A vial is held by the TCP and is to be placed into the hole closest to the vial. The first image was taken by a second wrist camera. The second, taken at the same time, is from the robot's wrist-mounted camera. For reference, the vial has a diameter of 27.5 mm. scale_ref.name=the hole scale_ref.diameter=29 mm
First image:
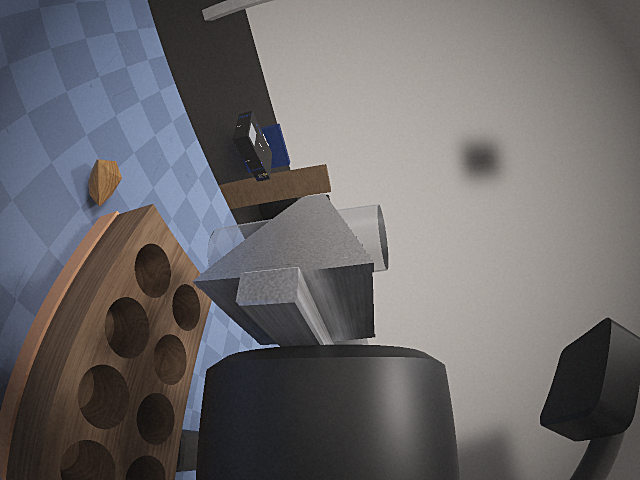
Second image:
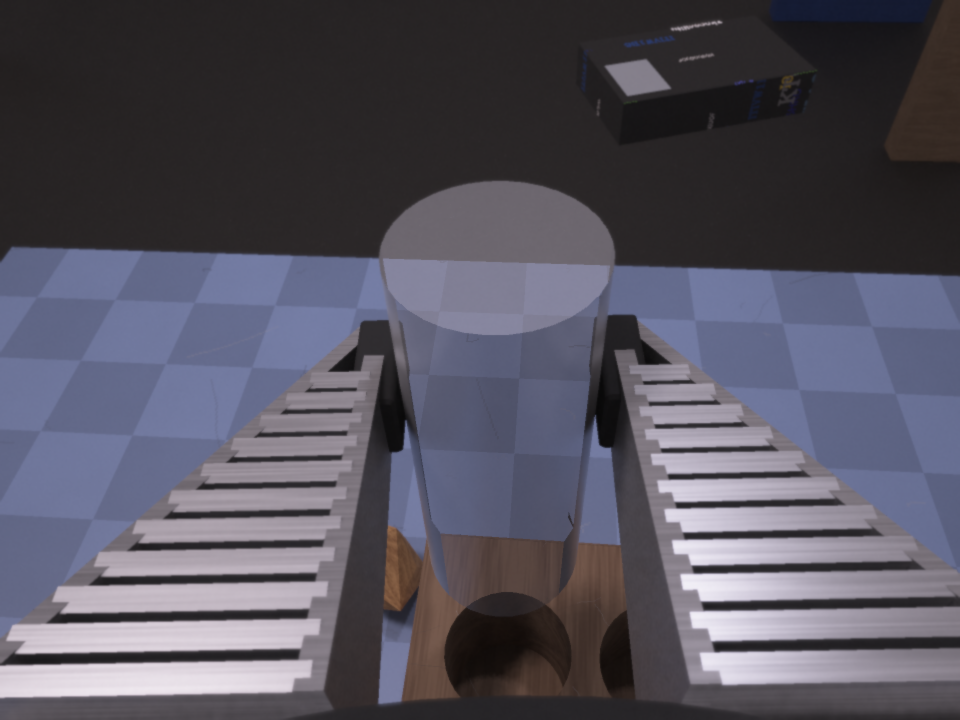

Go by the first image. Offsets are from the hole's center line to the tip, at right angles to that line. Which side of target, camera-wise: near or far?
Far.
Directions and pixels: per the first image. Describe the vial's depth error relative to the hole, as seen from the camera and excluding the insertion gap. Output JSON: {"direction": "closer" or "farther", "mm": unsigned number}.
{"direction": "farther", "mm": 1.4}
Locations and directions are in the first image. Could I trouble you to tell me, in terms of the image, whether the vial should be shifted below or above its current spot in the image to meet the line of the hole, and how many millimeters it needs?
Below, 2.4 mm
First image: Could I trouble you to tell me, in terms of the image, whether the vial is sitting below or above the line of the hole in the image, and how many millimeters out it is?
Above, 2.4 mm
